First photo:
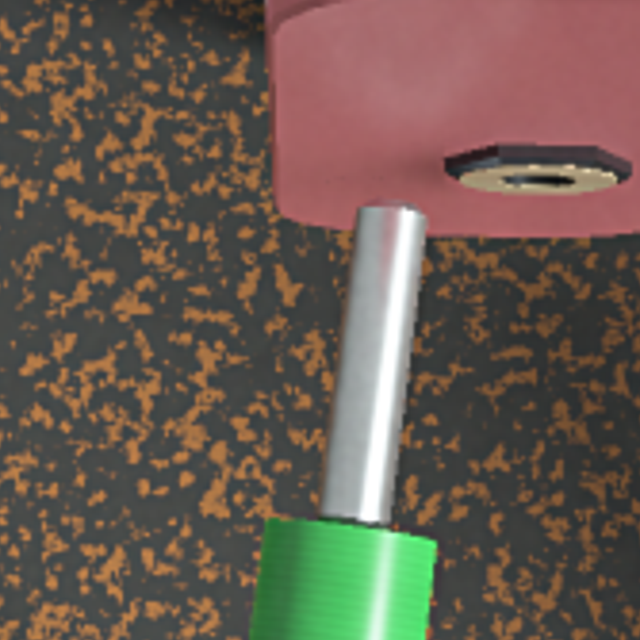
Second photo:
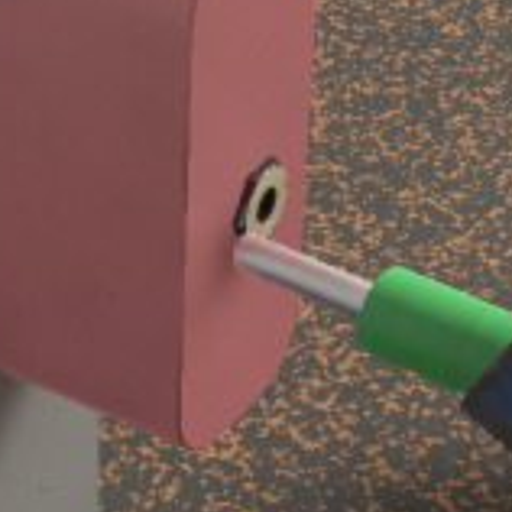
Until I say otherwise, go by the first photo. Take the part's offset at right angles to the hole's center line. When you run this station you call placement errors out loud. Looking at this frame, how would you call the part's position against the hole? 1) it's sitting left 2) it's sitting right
1

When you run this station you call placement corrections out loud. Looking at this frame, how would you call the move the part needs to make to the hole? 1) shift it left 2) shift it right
2

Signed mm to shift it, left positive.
-8 mm

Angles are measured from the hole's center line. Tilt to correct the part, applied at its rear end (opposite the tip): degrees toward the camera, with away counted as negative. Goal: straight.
-2.8°

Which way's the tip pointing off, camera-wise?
Away from the camera.

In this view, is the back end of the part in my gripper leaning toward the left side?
Yes

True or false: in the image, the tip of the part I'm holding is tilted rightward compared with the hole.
True

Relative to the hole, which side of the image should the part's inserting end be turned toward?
Left
